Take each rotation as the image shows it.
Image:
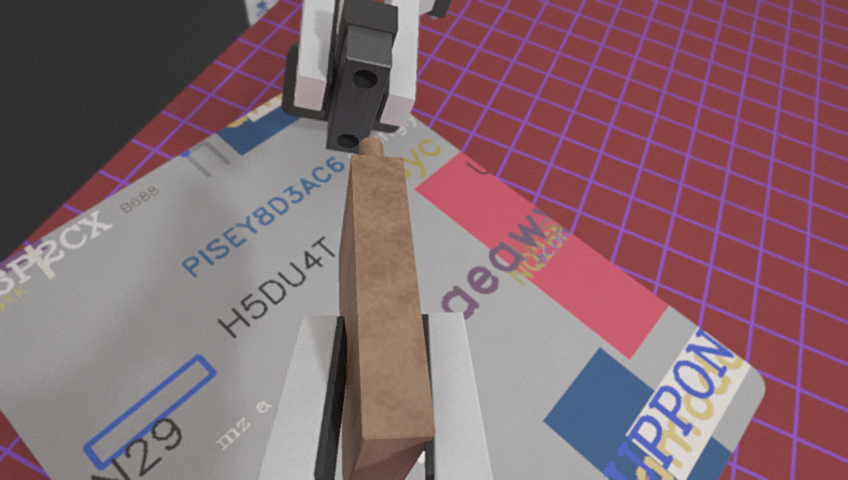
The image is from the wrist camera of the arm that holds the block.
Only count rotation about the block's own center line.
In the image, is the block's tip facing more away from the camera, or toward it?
Away
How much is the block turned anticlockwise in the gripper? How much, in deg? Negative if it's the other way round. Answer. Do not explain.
-11
